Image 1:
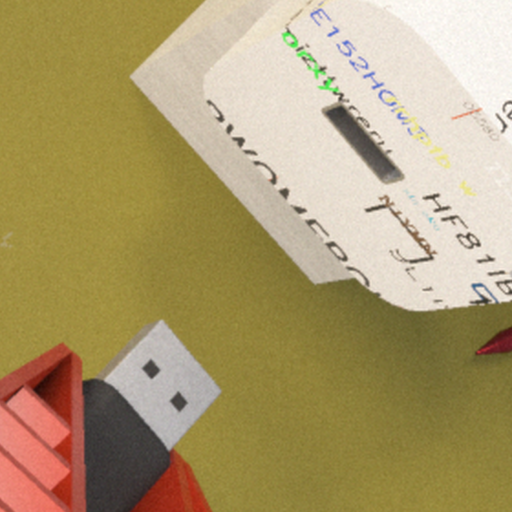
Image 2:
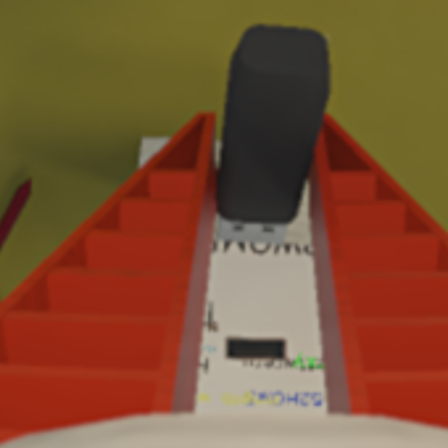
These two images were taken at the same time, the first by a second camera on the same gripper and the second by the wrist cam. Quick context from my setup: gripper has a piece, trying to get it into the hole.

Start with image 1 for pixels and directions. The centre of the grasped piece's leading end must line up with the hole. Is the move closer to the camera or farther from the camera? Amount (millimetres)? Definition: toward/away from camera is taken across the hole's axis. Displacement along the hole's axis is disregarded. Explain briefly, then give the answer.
Image 1: leading end at (184, 357), hole at (363, 143)
Image 2: leading end at (250, 232), hole at (255, 349)
Let g be the gap along the axis, d the offset away from image 1's camera, and s the offset to the right in image 1
s ≈ 1.5 mm
In image 1 it looks 33.6 mm out along the axis: 0.88 g + 0.47 d = 33.6
In image 2 it looks 21.1 mm out along the axis: 0.53 g + 0.81 d - 0.26 s = 21.1
Solving: g = 36.9 mm, d = 2.4 mm
Answer: closer, 2.4 mm

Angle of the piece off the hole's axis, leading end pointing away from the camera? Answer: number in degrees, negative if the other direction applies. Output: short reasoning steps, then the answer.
If it were straight, the piece would be seen about 73° from end-on
It's seen about 62° from end-on
Its back end leans 73 - 62 = 11° closer to the camera, so its leading end points farther from the camera
Answer: +11

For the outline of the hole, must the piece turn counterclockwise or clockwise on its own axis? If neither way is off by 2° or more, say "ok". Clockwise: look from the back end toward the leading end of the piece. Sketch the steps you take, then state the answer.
Across its leading end, its midline runs from (153, 321) to (214, 393)
Matched to the hole, that would run from (153, 321) to (214, 393)
So it's rolled about 0°
Answer: ok

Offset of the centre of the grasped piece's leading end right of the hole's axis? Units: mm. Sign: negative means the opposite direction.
+1.5

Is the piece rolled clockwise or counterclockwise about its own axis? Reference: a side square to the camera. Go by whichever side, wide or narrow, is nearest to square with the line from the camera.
clockwise
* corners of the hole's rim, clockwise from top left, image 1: (323, 111), (342, 104), (402, 175), (383, 181)
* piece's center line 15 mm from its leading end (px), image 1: (108, 439)
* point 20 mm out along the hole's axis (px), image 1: (265, 250)
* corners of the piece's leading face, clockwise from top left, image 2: (218, 219), (283, 223), (283, 245), (217, 241)
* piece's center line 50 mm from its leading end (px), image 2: (281, 66)
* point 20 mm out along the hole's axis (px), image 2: (259, 295)
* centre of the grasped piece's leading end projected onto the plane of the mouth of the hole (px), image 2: (245, 339)
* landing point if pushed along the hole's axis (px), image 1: (365, 159)

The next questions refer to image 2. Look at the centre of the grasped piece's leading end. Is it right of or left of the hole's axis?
left

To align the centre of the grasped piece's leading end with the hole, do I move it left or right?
right
